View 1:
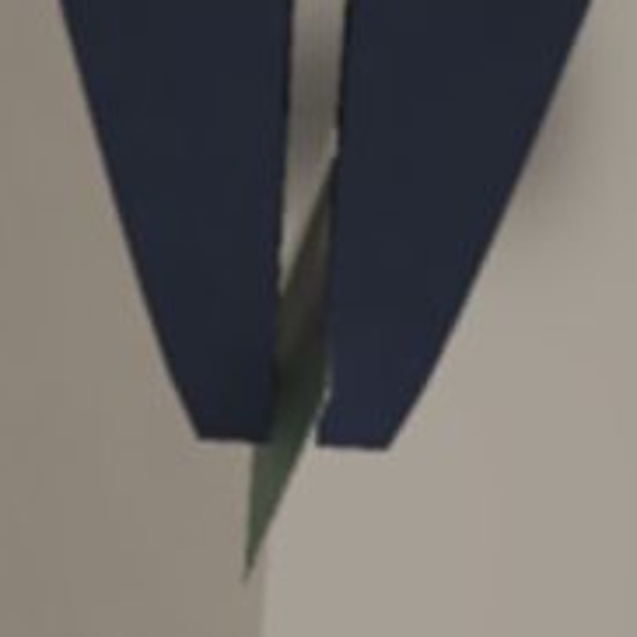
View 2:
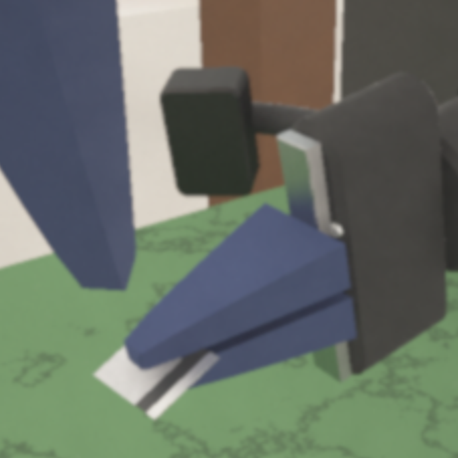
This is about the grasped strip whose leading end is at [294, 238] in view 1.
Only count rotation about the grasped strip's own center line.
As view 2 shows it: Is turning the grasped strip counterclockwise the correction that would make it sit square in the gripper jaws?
no

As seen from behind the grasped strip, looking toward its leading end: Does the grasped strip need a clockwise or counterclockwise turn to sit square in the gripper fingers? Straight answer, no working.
counterclockwise

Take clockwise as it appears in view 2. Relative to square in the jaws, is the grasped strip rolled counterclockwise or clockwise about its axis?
counterclockwise

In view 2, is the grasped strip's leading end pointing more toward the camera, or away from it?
toward

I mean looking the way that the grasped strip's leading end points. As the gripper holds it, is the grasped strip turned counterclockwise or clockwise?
clockwise
